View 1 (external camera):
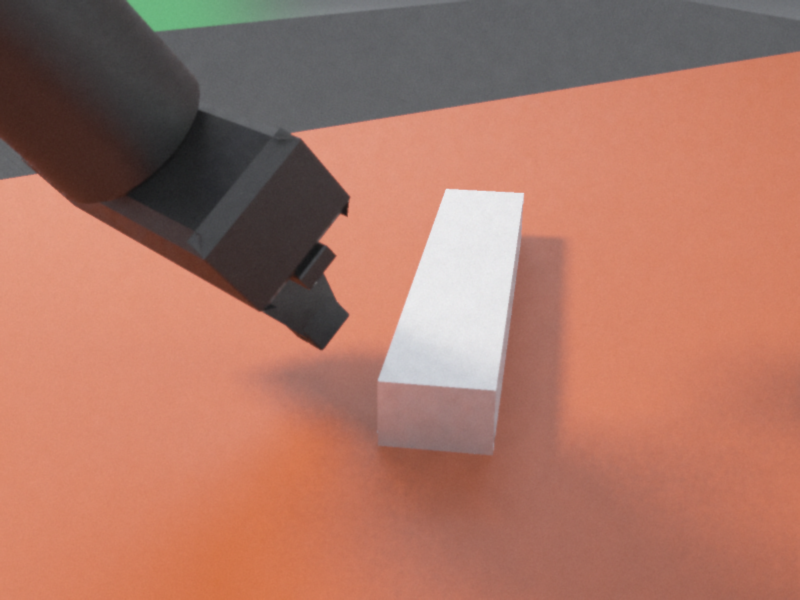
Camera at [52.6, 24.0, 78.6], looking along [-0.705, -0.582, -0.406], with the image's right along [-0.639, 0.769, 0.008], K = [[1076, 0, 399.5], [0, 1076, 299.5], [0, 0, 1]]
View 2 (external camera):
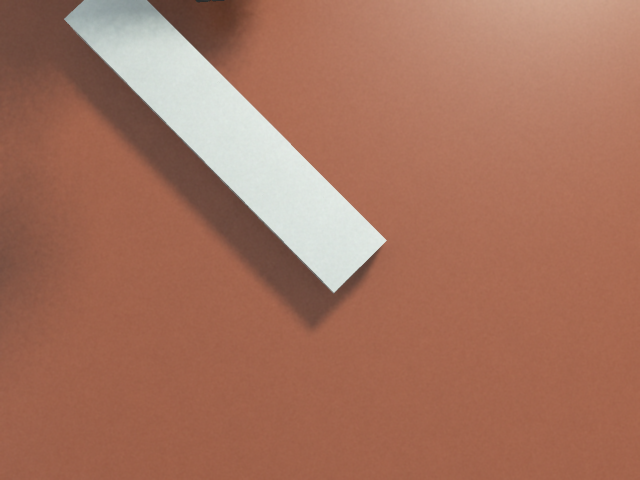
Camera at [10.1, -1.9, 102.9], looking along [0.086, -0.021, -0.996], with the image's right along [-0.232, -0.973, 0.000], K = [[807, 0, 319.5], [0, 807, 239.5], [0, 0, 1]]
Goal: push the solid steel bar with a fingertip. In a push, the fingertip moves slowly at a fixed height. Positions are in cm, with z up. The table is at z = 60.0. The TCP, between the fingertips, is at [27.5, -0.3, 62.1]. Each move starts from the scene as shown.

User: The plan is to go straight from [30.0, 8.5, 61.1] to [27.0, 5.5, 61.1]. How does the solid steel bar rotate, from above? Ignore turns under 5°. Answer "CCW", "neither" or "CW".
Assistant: neither

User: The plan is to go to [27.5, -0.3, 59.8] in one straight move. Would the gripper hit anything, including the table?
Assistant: Yes

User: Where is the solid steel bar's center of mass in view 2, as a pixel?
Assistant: [226, 133]
